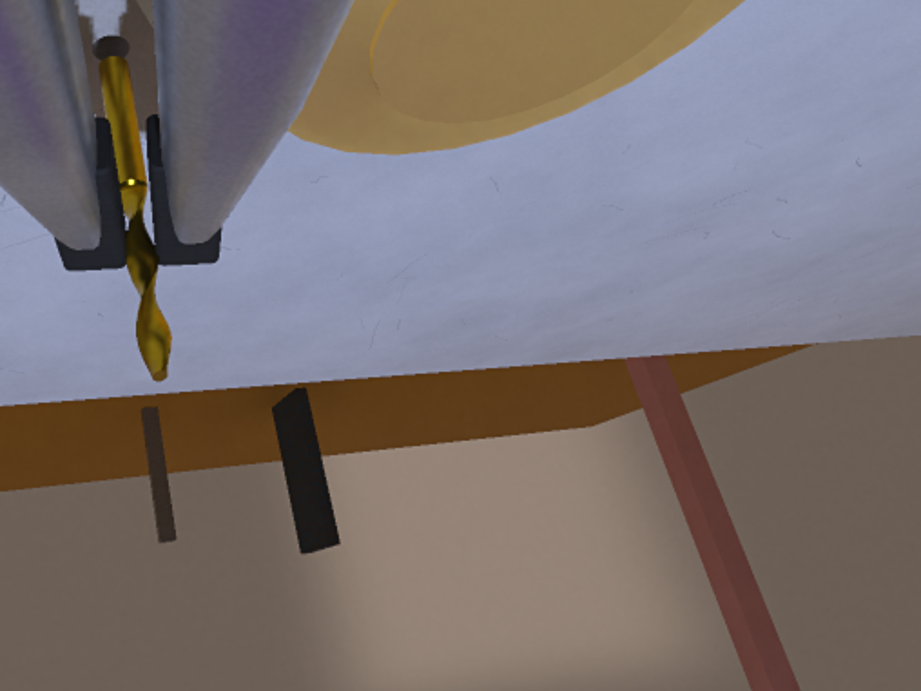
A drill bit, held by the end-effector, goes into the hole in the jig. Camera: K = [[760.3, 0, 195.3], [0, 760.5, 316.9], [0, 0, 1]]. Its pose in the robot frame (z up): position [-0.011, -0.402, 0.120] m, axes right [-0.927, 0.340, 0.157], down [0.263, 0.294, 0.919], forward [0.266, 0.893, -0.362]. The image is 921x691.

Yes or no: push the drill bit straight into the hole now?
Yes. It's lined up and straight, so slide it straight in.
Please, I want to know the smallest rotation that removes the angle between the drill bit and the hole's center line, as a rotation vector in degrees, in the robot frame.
[0, 0, 0]
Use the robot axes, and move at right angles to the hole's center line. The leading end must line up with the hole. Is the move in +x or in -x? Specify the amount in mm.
-x, 0.1 mm
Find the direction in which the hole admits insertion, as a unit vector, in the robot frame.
[0.00, 0.00, -1.00]
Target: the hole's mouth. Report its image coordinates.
x=110, y=48
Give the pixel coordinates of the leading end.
x=113, y=64
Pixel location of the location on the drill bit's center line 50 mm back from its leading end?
x=151, y=317
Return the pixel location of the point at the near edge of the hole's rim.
x=109, y=35
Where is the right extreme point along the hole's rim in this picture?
x=129, y=46
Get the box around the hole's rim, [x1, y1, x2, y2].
[92, 35, 129, 61]
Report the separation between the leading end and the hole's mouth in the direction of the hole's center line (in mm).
3.4 mm
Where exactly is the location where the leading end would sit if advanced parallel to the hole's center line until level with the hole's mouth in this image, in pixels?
x=111, y=49
